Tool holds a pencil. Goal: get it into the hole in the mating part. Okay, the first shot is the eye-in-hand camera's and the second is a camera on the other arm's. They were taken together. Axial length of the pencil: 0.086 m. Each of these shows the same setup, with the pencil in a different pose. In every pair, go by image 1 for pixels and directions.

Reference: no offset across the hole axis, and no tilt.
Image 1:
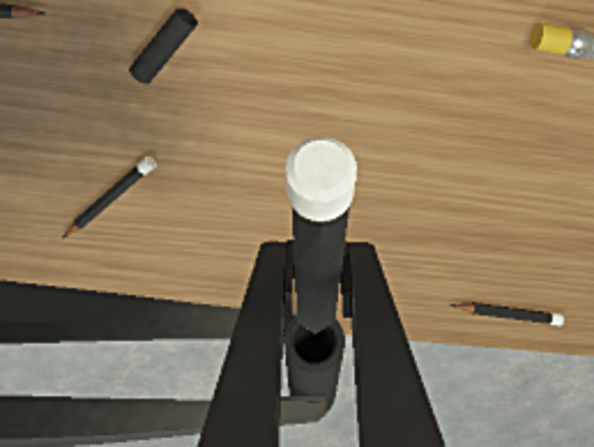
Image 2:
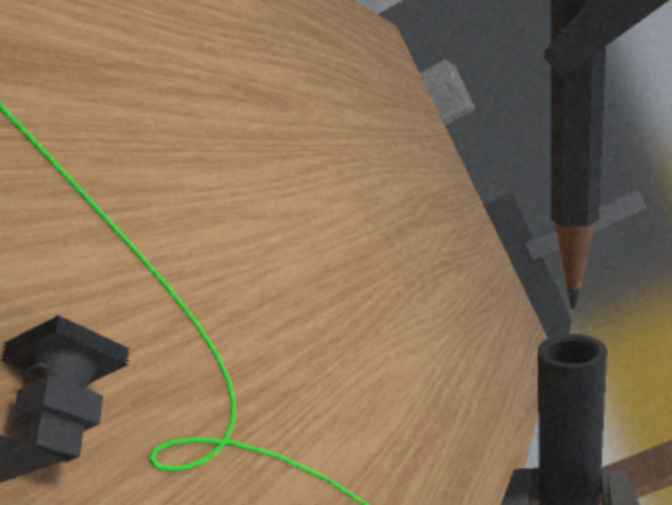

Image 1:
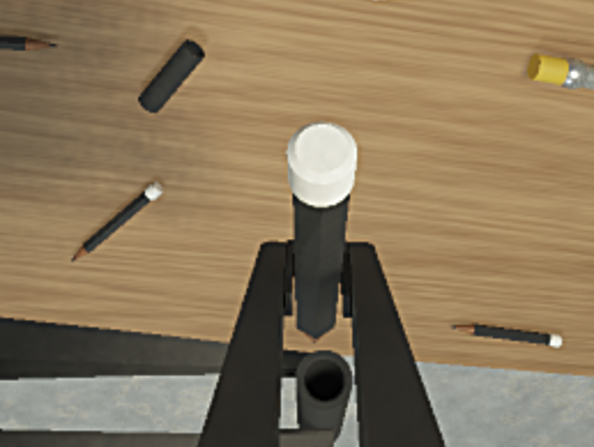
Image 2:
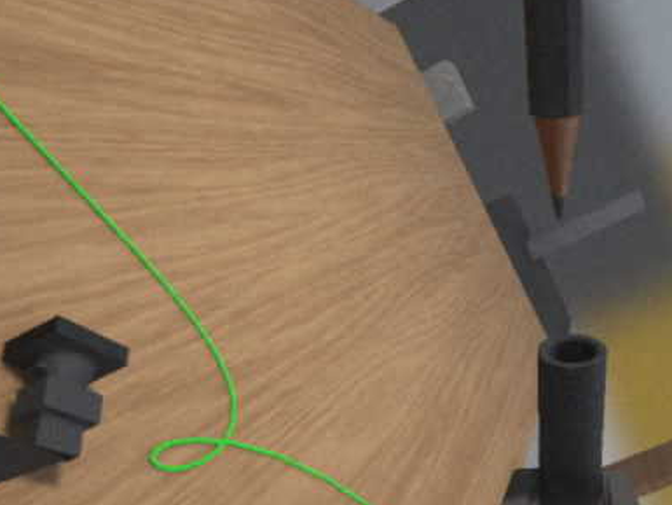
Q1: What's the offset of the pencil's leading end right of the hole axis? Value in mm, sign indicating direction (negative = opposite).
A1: -2.5
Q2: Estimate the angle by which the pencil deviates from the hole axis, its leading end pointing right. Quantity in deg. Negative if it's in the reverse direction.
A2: -0.1
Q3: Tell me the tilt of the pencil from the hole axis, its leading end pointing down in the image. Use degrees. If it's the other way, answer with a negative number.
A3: +2.0
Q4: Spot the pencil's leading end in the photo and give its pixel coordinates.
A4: (314, 340)
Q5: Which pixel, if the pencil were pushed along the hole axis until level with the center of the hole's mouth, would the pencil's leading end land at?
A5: (313, 367)

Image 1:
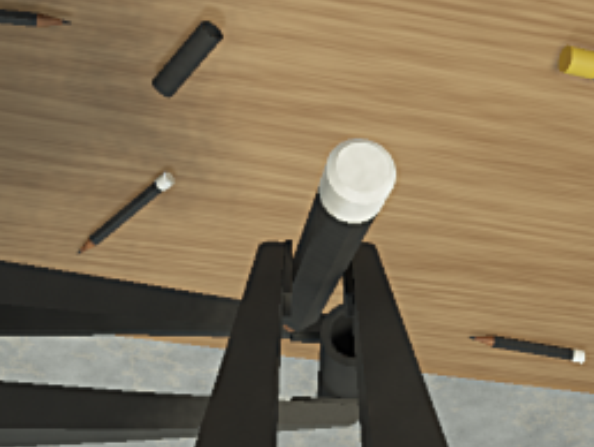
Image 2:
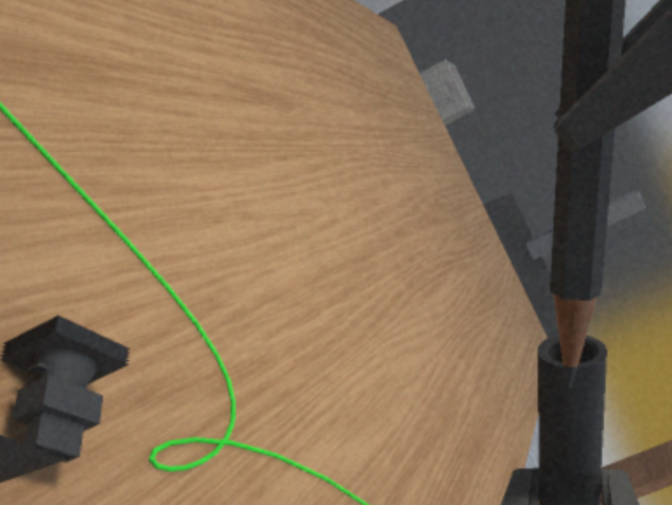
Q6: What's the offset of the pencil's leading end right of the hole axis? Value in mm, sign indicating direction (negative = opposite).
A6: -13.2
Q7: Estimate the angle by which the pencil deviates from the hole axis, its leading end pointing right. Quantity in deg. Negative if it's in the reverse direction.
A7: -7.0
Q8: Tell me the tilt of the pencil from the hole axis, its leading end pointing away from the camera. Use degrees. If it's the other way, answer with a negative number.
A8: +2.3
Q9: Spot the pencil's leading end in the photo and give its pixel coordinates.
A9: (288, 330)
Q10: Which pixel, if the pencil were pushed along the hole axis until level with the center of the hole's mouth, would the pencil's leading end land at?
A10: (288, 330)

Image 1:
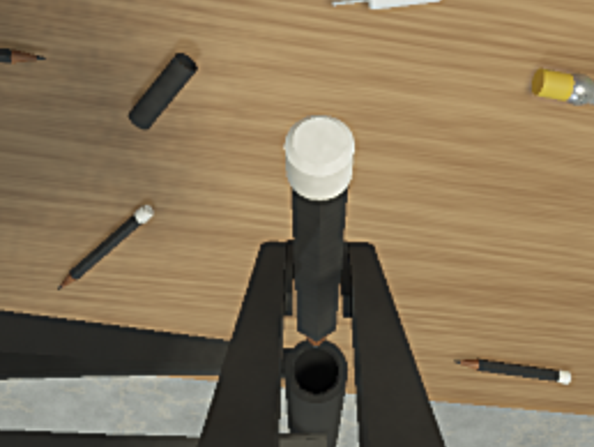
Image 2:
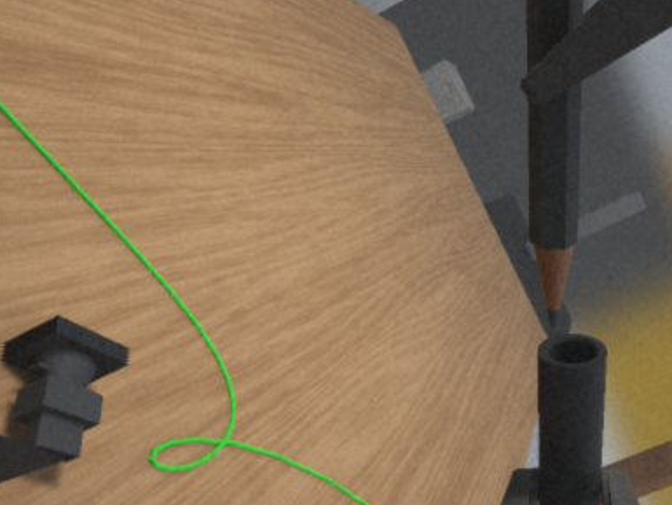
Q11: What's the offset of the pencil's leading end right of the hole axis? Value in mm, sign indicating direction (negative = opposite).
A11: -0.2
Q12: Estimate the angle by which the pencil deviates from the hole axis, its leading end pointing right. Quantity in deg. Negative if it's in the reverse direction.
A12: +0.2
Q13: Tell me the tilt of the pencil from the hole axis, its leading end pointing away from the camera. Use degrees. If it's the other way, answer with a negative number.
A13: +0.2
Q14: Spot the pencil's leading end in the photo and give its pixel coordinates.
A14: (315, 345)
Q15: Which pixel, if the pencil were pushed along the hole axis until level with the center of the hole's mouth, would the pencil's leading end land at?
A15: (315, 351)

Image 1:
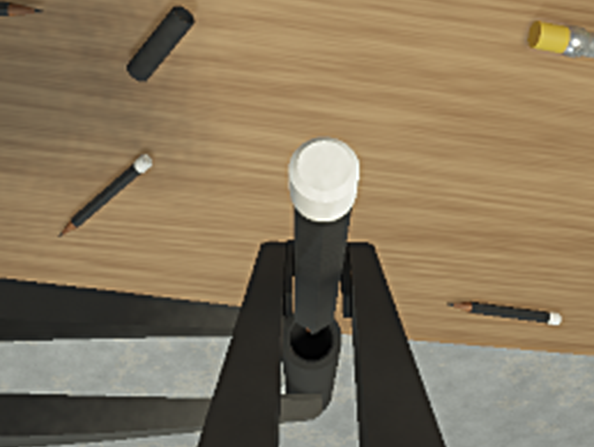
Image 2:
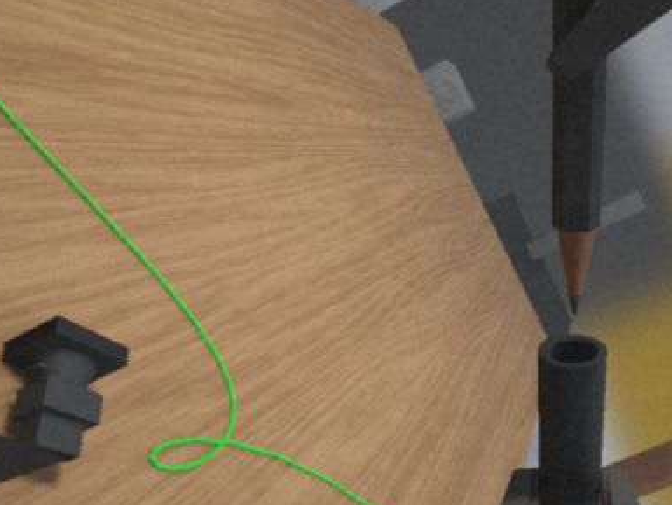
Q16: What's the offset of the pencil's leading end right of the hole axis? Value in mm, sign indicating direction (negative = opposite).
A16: +0.2
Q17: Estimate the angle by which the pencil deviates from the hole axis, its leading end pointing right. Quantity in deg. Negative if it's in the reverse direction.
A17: -0.4
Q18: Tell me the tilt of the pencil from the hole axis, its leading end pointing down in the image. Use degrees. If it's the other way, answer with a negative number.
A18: -0.1
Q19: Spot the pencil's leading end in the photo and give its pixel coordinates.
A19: (312, 330)
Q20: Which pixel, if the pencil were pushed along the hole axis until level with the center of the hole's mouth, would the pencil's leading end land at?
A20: (312, 338)
